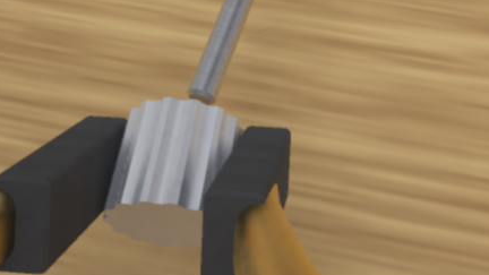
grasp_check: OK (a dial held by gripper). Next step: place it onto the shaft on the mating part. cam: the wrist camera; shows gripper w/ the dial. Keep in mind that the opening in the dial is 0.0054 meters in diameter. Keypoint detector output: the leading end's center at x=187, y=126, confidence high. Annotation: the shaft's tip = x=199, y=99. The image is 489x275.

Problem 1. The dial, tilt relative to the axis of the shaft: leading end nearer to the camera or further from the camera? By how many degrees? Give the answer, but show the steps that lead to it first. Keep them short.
If it were straight, the dial would be seen about 67° from end-on
It's seen about 64° from end-on
Its back end leans 67 - 64 = 3° nearer to the camera, so its leading end points further from the camera
Answer: Further, 3°
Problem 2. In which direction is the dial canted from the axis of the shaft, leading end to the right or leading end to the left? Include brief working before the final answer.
Leading end at x=187, y=126
10 mm back along its center line: x=175, y=184
If it were straight, that would be at x=164, y=183
The difference has a component of 10.0 px to the right
At about 6.47 px/mm, that's 10.0 / 6.47 = 1.5 mm
Its back end leans asin(1.5 / 10) = 9° that way, so its leading end points to the left
Answer: Left
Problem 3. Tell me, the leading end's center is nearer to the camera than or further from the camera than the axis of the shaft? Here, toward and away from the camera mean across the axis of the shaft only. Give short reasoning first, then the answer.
Leading end at x=187, y=126, shaft at x=199, y=99
Gap along the axis ≈ 5.6 mm
Pushed straight on, it lands at x=199, y=96
Its miss has a component of 2.7 px nearer to the camera
Scale that way ≈ 2.55 px/mm
Offset = 2.7 / 2.55 = 1.1 mm
Answer: Nearer
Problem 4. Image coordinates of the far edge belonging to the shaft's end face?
x=198, y=104
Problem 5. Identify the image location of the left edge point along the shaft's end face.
x=189, y=96
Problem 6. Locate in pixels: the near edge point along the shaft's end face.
x=201, y=95
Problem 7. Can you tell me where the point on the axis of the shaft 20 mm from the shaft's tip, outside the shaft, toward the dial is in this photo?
x=155, y=212
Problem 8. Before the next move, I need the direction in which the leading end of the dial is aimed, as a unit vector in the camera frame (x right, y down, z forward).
[0.07, -0.78, 0.62]
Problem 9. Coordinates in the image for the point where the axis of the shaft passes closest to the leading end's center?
x=188, y=129
